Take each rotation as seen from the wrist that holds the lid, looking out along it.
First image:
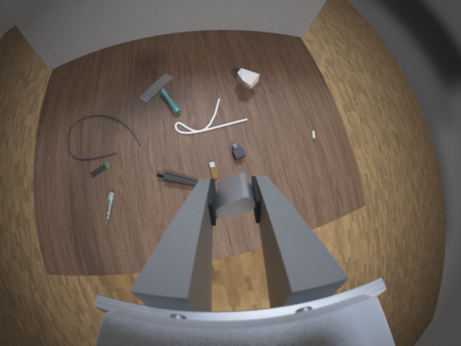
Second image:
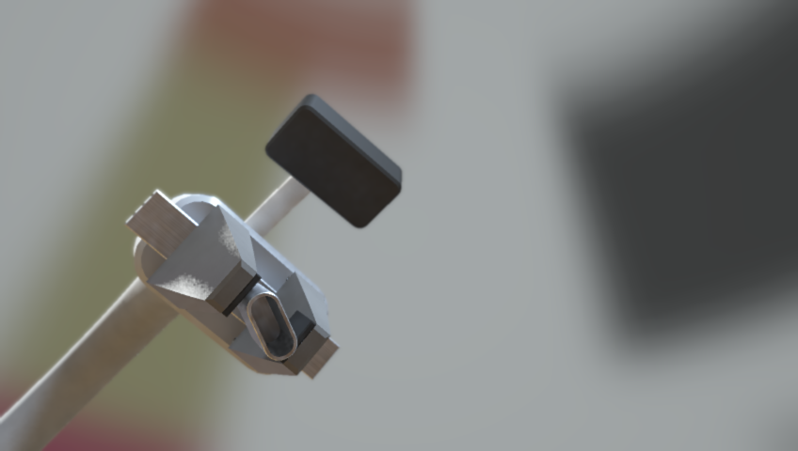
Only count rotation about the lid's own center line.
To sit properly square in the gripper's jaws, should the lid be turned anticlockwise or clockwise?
clockwise

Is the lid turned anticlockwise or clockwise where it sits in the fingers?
anticlockwise

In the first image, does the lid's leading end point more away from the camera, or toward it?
away
